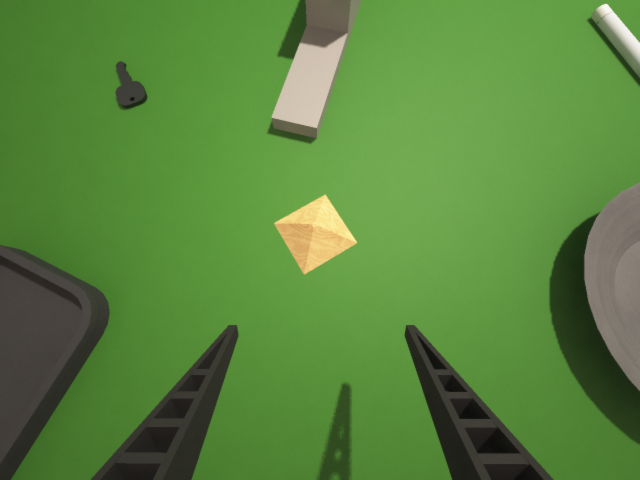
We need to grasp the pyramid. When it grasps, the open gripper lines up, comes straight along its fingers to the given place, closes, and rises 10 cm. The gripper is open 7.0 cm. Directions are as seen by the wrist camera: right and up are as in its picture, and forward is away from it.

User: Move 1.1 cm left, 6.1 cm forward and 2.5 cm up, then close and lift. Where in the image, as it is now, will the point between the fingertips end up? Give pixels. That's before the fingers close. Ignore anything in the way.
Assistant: [304, 259]

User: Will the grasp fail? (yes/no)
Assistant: yes

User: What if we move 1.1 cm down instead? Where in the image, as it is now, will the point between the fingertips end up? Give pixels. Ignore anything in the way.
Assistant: [321, 356]

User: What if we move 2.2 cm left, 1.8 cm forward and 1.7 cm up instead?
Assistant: [275, 281]

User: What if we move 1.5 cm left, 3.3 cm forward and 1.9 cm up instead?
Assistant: [294, 273]

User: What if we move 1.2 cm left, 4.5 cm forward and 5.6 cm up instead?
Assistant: [300, 208]
